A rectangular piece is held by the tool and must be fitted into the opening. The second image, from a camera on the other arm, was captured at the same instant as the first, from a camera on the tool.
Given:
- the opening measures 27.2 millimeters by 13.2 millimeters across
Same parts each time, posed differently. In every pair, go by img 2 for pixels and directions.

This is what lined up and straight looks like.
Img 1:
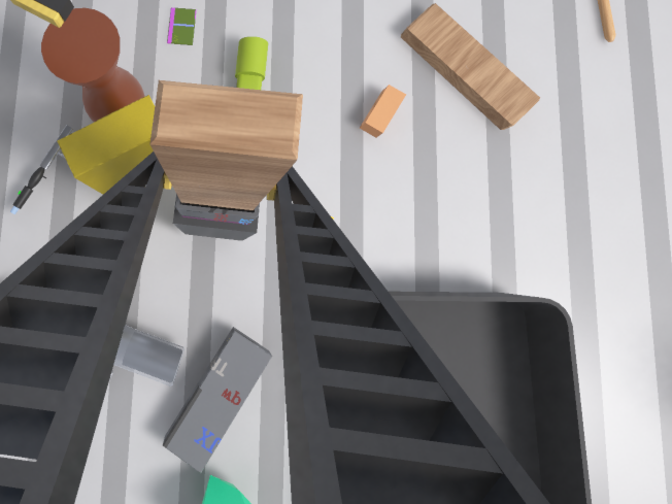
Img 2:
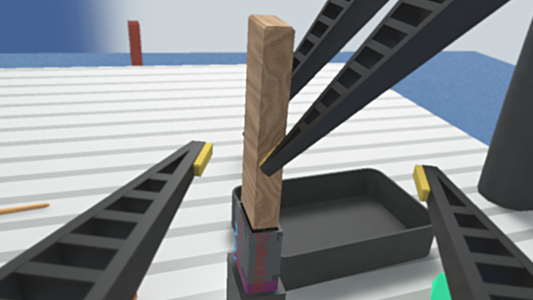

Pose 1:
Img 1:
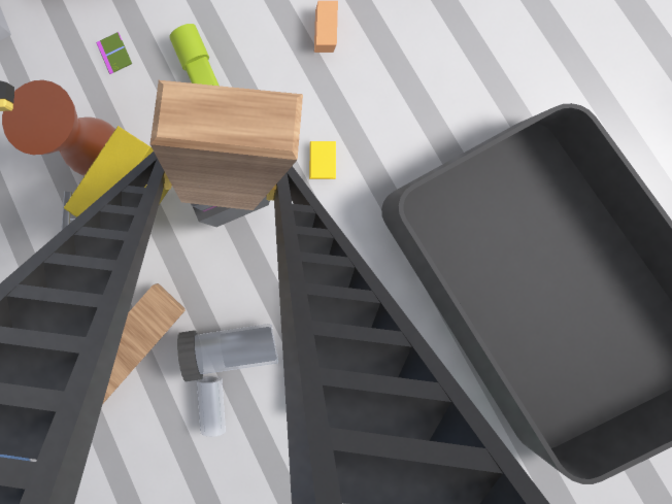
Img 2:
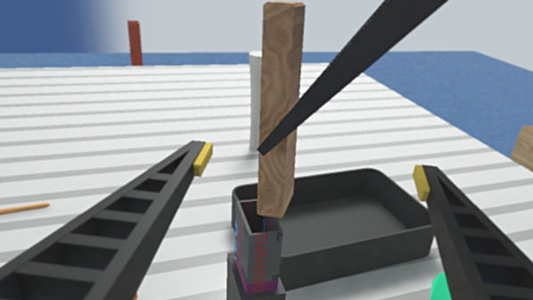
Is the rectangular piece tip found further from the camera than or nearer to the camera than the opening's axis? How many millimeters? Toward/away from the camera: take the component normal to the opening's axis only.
1 mm nearer
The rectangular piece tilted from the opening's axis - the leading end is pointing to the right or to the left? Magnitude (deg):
1.7° right
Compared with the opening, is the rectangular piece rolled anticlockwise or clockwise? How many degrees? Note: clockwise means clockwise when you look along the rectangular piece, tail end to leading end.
29.1° clockwise
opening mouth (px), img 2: (258, 215)

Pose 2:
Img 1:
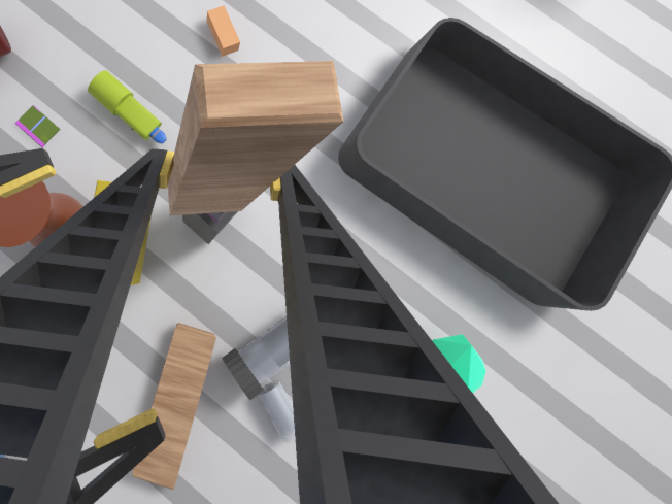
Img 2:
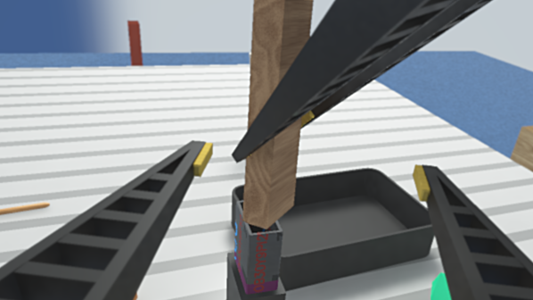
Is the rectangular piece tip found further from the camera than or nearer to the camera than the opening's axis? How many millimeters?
17 mm nearer
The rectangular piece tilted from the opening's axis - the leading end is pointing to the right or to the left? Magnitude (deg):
0.1° left
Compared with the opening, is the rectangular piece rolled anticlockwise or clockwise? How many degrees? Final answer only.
43.0° clockwise
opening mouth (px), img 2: (258, 215)
